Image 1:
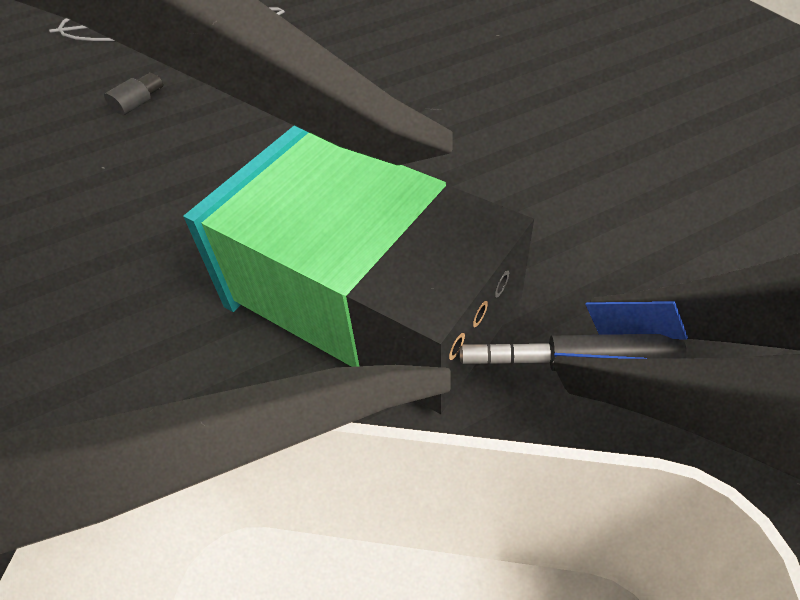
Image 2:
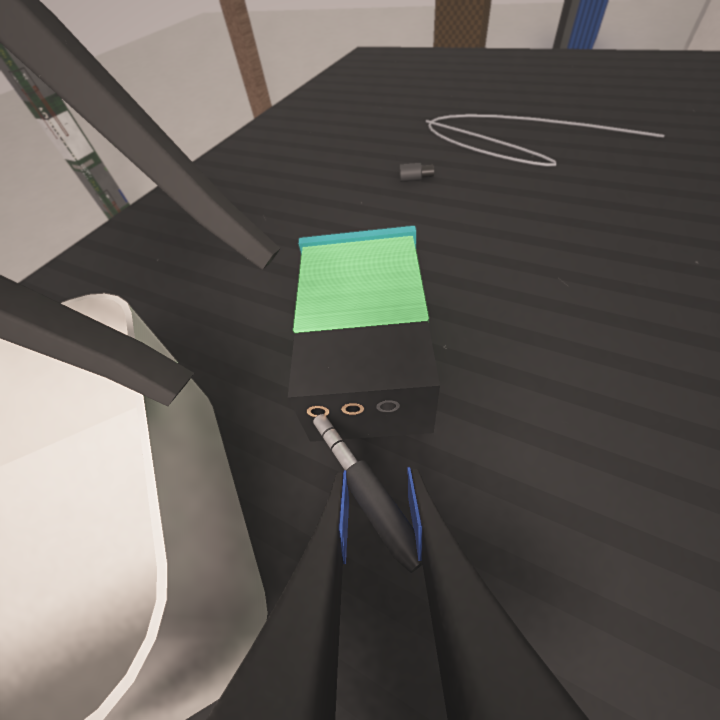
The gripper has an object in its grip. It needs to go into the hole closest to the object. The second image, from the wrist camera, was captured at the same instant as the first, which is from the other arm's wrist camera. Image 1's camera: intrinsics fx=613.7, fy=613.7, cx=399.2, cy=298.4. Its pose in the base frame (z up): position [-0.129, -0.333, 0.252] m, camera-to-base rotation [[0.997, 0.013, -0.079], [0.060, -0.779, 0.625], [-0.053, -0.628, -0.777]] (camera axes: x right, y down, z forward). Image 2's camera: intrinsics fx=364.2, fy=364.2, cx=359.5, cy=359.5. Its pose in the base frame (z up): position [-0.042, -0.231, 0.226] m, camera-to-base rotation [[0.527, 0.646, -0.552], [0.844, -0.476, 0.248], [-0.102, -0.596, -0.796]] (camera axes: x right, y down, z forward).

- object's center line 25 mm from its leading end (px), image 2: [347, 460]
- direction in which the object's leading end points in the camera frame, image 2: [-0.55, -0.62, 0.56]
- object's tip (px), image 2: [318, 417]
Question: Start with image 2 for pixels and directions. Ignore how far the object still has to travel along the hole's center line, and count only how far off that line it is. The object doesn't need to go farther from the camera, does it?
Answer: No, it doesn't.
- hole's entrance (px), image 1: [457, 346]
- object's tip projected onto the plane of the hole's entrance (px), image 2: [318, 415]
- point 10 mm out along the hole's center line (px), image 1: [483, 359]
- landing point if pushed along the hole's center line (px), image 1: [456, 352]
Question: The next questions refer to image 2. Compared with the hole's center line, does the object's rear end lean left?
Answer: no
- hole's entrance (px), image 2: [318, 411]
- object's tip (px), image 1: [459, 354]
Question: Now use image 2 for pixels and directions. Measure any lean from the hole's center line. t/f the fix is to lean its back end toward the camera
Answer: false
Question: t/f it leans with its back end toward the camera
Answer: true
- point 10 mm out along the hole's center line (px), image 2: [317, 432]
